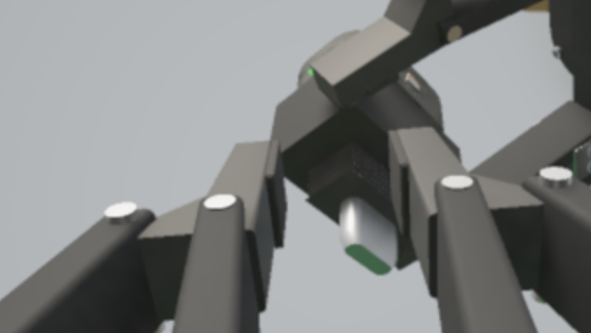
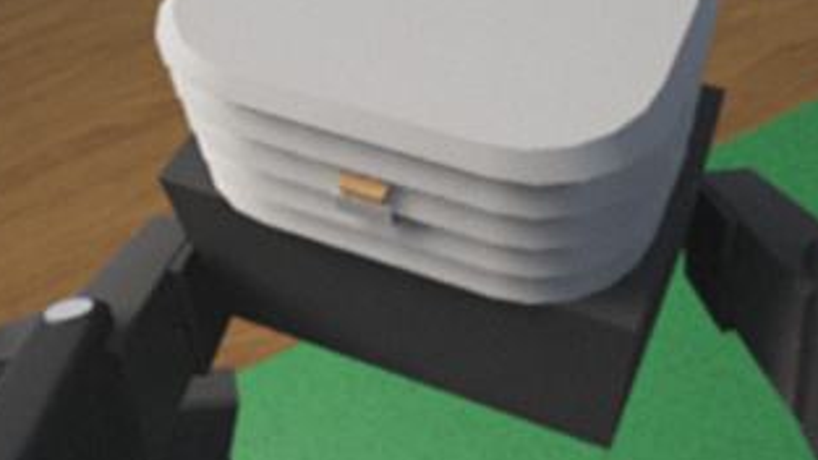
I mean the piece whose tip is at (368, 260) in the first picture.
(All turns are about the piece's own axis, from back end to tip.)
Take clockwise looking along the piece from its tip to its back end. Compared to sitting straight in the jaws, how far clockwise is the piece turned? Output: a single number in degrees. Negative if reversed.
-27
